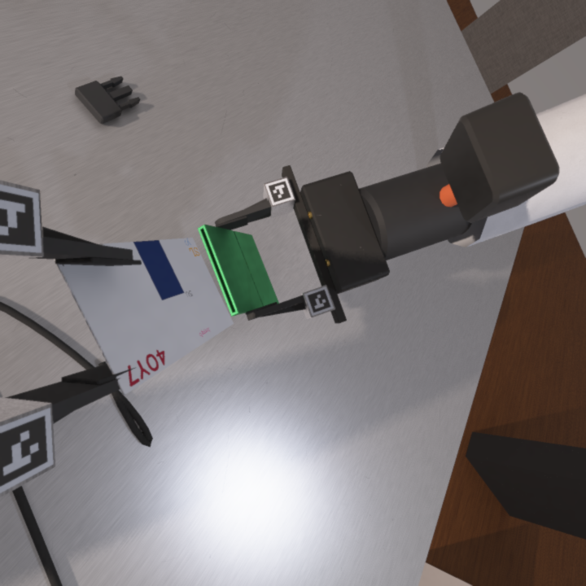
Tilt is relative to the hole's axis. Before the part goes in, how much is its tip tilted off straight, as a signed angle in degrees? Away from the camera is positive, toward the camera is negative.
+4°
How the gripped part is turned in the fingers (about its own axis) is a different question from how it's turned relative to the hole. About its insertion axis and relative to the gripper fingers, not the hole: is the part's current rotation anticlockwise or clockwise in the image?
anticlockwise
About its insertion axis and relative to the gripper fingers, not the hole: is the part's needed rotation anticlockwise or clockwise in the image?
clockwise
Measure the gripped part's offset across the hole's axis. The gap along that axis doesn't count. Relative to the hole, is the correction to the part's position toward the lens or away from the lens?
Away from the lens
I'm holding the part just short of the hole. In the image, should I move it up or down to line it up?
up
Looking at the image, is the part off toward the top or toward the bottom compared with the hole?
It's off toward the bottom of the image.
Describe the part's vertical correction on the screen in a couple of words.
Move it up
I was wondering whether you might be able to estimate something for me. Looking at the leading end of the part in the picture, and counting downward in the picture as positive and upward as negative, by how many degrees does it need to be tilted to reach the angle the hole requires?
+8°
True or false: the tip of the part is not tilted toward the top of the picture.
False
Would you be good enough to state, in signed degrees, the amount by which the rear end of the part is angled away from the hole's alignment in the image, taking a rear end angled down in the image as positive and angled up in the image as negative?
+8°
